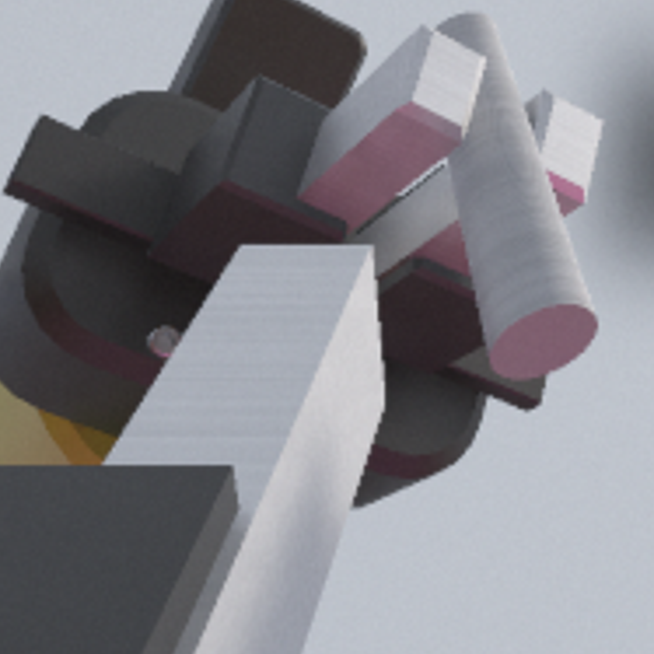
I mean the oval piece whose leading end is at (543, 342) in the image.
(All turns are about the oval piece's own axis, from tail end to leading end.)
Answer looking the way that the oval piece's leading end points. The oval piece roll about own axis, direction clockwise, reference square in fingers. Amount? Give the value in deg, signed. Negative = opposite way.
-31
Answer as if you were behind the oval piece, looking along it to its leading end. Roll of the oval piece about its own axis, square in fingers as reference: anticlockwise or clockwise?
anticlockwise
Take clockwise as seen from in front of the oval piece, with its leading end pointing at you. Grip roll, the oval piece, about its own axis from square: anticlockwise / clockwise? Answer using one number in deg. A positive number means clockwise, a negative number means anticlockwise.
31
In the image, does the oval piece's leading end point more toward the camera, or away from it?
toward
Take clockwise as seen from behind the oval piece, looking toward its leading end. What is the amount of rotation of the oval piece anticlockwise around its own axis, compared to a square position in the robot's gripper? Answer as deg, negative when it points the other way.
31
